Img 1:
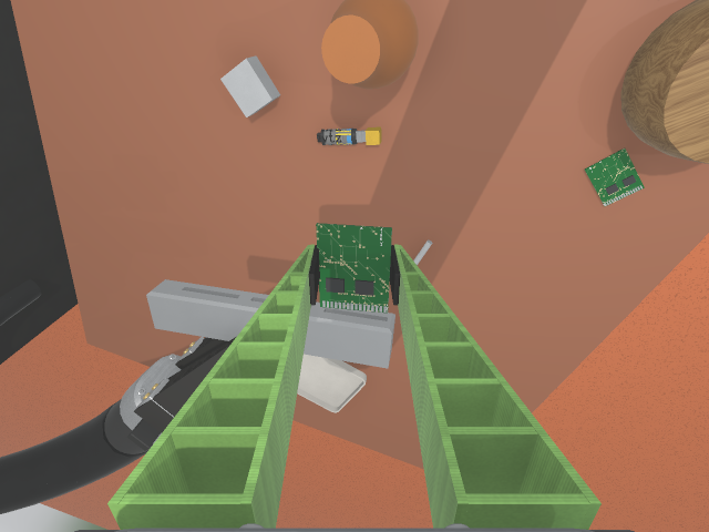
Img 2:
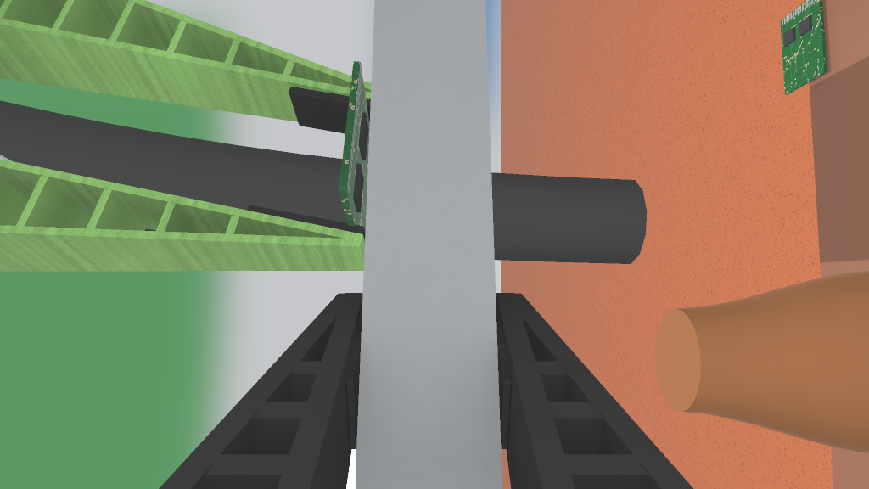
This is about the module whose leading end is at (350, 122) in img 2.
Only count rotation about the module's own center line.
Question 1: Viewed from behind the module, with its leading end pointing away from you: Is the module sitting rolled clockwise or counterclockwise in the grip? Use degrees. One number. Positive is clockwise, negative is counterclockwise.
9.0

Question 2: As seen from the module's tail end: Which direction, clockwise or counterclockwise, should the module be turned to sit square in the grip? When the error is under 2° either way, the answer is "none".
counterclockwise

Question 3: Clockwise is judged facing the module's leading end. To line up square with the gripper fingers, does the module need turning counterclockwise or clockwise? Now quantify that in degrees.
9.0° clockwise

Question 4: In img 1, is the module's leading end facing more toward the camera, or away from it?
away

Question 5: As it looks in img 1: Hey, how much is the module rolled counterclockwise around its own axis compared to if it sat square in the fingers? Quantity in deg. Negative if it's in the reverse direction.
-9.0
